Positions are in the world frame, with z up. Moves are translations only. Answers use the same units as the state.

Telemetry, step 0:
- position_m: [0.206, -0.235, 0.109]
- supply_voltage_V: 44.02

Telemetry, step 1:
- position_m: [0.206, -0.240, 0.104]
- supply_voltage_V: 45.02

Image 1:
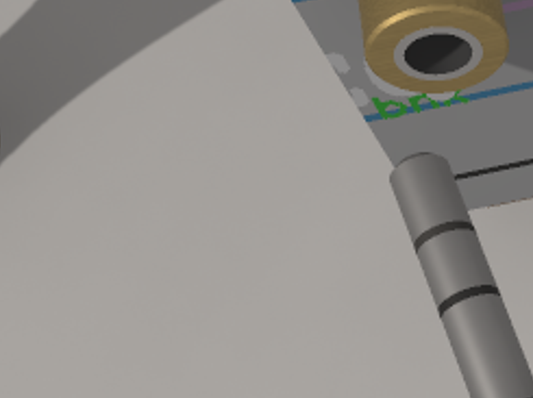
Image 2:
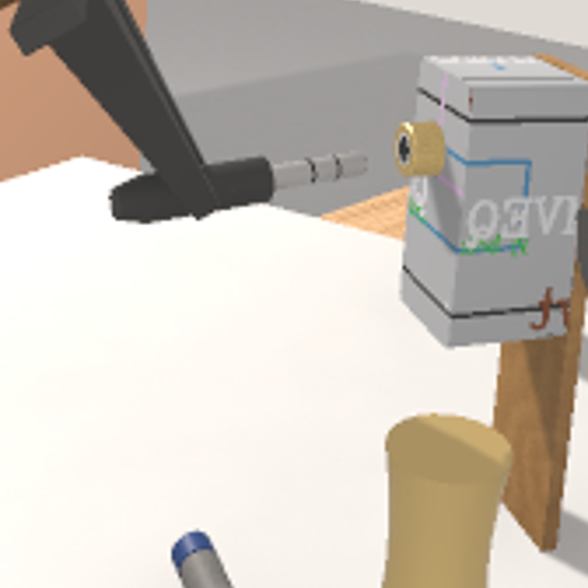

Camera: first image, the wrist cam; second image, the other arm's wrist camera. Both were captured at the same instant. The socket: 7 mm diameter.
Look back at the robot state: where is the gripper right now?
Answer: [0.206, -0.240, 0.104]

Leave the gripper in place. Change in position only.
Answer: [0.000, 0.000, 0.000]
